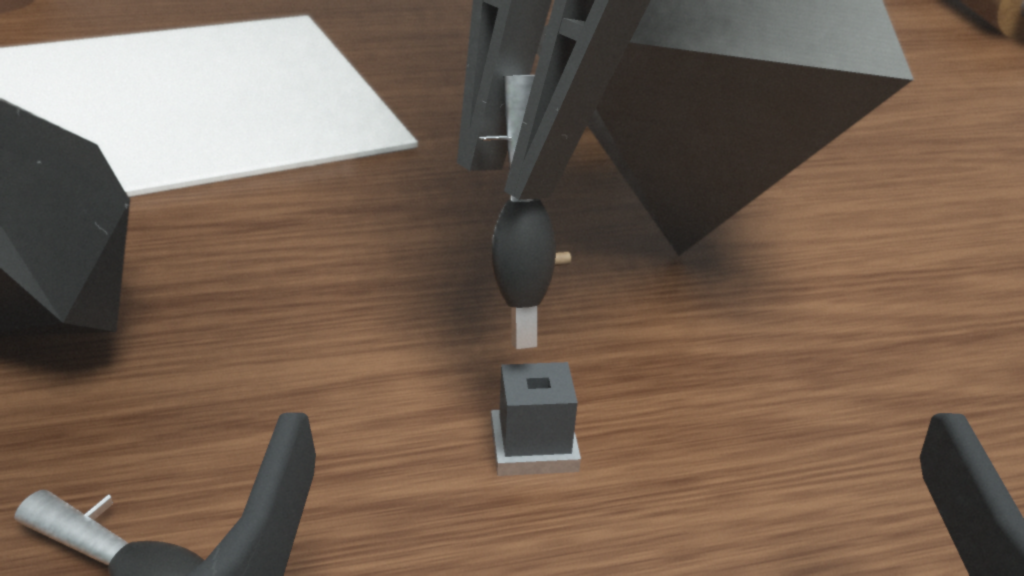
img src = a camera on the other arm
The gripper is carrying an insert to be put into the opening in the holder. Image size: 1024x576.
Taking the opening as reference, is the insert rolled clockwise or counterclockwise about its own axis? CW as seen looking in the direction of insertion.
counterclockwise

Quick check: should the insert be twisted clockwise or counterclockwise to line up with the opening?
clockwise

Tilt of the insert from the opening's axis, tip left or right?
right

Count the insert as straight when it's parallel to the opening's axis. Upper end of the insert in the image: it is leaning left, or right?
left

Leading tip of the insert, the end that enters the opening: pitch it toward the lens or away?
Away

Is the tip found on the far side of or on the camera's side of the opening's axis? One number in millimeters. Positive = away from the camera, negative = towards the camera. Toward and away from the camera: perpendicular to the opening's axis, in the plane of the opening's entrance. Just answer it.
2

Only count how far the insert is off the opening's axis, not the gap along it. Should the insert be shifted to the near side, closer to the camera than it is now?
Yes

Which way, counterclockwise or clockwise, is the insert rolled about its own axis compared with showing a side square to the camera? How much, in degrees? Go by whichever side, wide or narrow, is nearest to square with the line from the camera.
19.2° counterclockwise

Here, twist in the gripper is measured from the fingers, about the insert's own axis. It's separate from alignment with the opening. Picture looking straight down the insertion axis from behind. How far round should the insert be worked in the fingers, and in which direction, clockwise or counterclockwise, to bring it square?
26.4° counterclockwise

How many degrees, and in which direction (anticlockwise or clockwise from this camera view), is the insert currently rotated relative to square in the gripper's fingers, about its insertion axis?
26.4°, clockwise
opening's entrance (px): (538, 383)
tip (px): (524, 345)
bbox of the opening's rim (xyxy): [526, 377, 551, 389]
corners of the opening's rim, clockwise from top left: (526, 378), (548, 377), (551, 388), (528, 389)
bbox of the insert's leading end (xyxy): [511, 342, 537, 349]
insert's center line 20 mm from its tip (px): (523, 223)
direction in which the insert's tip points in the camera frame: [0.01, 0.97, 0.25]
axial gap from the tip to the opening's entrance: 5 mm
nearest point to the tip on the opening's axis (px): (540, 356)
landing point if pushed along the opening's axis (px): (522, 372)
